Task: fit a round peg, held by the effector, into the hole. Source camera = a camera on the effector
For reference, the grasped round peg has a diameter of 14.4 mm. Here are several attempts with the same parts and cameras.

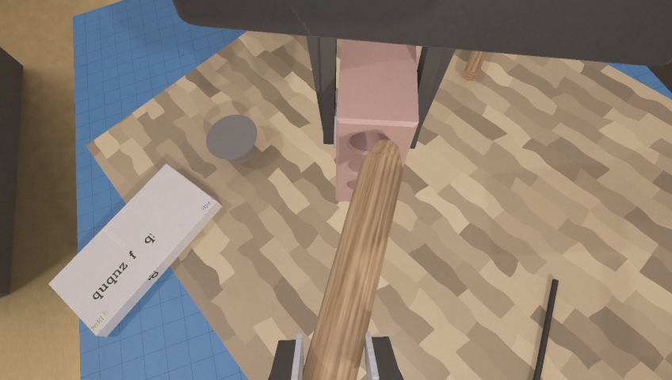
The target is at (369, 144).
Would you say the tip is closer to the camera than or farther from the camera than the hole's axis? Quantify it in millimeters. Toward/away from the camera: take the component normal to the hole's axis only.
11.1 mm closer

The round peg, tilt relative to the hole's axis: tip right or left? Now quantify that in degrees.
12 deg right

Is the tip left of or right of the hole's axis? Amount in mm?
6.5 mm right

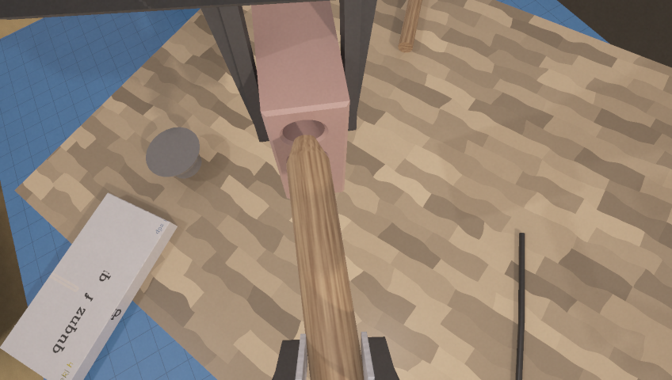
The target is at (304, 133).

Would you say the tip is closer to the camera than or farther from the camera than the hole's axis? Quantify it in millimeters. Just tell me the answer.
2.0 mm closer

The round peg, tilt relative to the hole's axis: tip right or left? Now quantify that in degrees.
0 deg

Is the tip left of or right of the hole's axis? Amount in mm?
0.1 mm left

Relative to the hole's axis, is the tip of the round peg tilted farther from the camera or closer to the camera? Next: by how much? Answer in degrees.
0 deg
